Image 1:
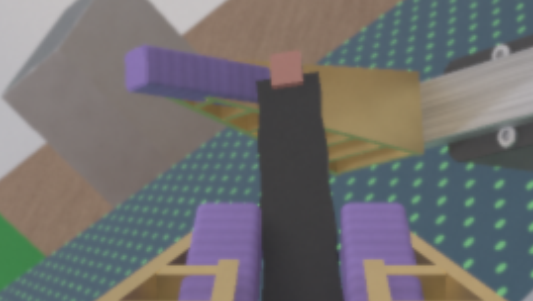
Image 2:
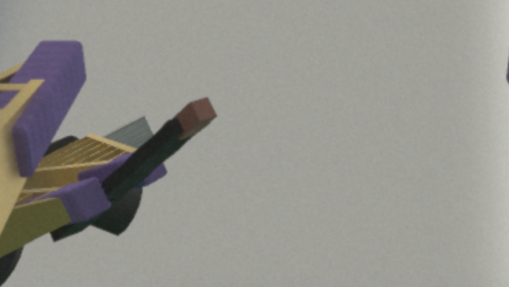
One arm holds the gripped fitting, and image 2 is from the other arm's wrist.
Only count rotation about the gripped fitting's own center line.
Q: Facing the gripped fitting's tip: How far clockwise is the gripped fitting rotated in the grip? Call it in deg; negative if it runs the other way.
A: 8
